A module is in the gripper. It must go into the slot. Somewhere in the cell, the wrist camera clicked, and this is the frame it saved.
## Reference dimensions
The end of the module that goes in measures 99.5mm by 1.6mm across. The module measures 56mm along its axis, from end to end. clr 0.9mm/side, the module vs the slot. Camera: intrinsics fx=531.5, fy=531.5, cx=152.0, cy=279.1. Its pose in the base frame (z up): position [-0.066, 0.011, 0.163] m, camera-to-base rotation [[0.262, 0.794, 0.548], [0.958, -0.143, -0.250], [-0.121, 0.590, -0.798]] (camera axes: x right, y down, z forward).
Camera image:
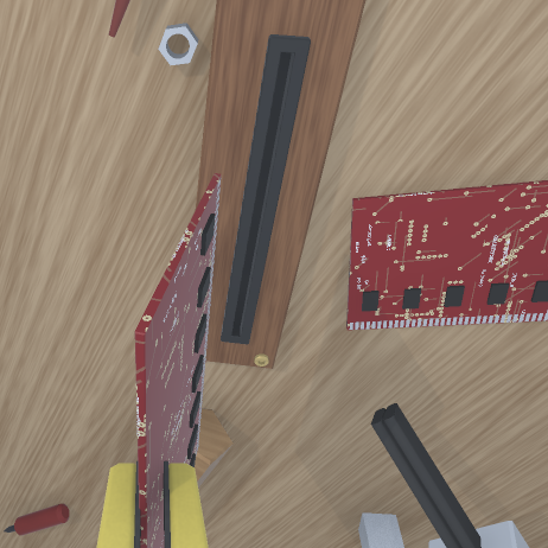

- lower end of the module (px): (204, 337)
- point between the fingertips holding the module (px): (152, 472)
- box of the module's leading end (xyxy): [194, 183, 220, 443]
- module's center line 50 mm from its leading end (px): (151, 493)
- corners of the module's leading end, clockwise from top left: (213, 183), (220, 184), (198, 443), (194, 442)
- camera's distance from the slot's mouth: 17.4 cm
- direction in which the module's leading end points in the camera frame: [0.30, -0.56, 0.77]
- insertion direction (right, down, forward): [0.12, -0.59, 0.80]
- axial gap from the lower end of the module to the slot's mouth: 40 mm
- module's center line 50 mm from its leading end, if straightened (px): (194, 502)
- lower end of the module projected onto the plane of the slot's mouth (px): (209, 258)
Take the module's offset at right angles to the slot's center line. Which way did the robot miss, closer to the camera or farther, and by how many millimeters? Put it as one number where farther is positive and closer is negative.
+15 mm
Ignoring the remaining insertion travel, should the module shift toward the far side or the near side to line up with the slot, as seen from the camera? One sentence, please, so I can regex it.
It should shift toward the near side.
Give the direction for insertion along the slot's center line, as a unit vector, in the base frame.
[0.00, 0.00, -1.00]
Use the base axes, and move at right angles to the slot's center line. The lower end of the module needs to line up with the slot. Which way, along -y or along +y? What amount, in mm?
+y, 18 mm
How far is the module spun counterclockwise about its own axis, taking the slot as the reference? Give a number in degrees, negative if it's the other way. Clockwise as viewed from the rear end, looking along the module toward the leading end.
+2
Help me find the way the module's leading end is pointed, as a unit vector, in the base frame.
[0.05, 0.17, -0.98]
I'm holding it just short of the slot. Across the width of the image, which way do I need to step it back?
To the right.
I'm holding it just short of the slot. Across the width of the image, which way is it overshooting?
To the left.
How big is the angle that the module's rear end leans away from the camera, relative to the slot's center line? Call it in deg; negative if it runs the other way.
-1
